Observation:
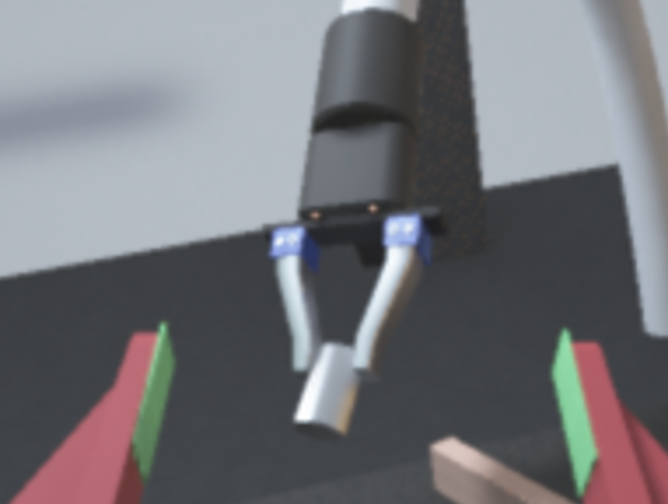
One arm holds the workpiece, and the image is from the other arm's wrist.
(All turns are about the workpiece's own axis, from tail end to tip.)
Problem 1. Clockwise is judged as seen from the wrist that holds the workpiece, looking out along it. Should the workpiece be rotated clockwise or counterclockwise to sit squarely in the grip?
Clockwise
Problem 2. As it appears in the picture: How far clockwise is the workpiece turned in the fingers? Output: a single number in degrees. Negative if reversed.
23
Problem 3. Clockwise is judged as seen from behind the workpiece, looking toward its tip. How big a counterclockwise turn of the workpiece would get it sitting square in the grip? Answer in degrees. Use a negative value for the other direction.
-23
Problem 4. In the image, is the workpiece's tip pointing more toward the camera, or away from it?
Toward
